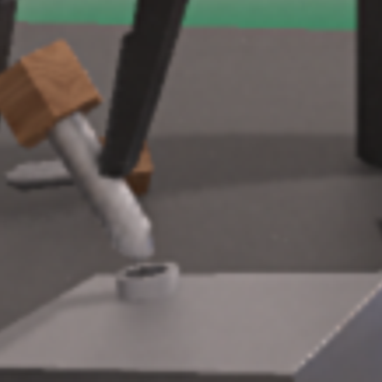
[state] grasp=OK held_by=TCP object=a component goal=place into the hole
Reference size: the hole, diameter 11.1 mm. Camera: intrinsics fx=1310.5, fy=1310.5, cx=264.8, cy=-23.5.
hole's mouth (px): (146, 271)
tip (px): (146, 258)
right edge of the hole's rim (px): (168, 267)
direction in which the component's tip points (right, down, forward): [0.54, 0.83, -0.14]
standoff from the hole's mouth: 3 mm
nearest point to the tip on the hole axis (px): (144, 259)
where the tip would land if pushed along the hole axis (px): (147, 270)
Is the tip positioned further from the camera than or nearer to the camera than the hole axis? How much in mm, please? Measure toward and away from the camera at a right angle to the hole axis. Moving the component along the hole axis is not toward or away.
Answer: Can't tell exactly from this view: somewhere between 5 mm nearer and 9 mm further. I'd look again from closer, or from another side.
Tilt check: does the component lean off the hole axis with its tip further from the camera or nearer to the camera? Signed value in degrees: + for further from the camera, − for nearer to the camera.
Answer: -15
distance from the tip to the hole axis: 1 mm
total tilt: 28 degrees
